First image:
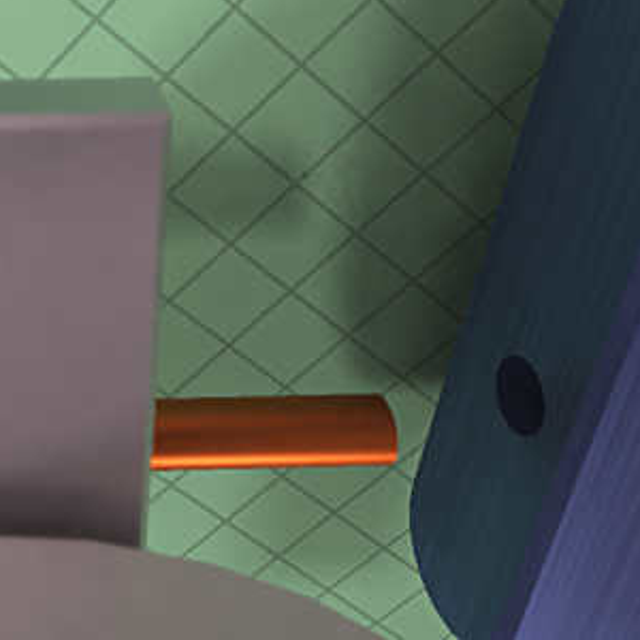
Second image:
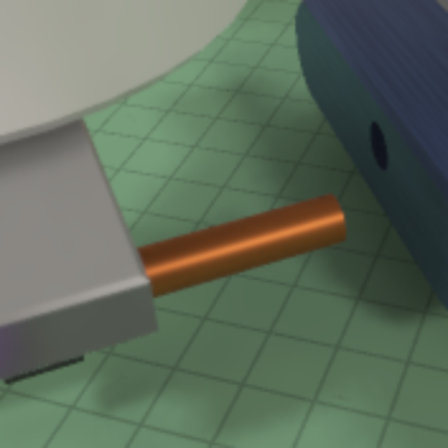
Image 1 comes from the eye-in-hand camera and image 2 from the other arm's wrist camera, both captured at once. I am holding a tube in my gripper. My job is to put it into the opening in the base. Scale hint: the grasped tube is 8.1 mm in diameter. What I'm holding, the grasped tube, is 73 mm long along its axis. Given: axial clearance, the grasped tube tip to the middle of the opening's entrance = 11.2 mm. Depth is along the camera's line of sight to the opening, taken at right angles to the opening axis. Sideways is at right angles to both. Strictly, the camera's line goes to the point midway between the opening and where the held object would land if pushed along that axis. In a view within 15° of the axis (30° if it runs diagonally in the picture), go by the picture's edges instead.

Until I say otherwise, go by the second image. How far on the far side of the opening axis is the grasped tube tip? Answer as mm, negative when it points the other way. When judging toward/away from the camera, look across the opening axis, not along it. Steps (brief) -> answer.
The second image: leading end at (336, 217), opening at (378, 146)
The first image: leading end at (382, 428), opening at (519, 395)
Let g be the gap along the axis, d the offset away from the second image's camera, and s the offset downward in the second image
s ≈ 9.9 mm
In the second image it looks 9.2 mm out along the axis: 0.96 g + 0.29 d - 0.01 s = 9.2
In the first image it looks 4.4 mm across the axis (down is positive): -1.0 d - 0.05 s = 4.4
Solving: g = 11.2 mm, d = -4.9 mm
Final answer: -4.9
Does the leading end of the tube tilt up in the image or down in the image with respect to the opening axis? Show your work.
Leading end at (336, 217)
30 mm back along its center line: (154, 270)
If it were straight, that would be at (151, 261)
The difference has a component of 8.8 px down in the image
At about 6.58 px/mm, that's 8.8 / 6.58 = 1.3 mm
Its back end leans asin(1.3 / 30) = 2° that way, so its leading end points up in the image
Final answer: Up
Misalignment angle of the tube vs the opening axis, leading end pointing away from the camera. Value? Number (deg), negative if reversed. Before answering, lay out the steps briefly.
If it were straight, the tube would be seen about 76° from end-on
It's seen about 73° from end-on
Its back end leans 76 - 73 = 3° toward the camera, so its leading end points away from the camera
Final answer: +3
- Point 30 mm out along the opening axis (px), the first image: (254, 385)
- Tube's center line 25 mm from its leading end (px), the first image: (174, 433)
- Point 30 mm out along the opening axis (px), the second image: (205, 184)
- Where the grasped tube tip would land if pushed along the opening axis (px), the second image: (400, 202)
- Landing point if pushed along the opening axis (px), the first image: (473, 431)
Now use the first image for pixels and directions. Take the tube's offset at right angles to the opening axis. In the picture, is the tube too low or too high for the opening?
It's too low in the picture.
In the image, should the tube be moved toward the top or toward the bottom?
Top
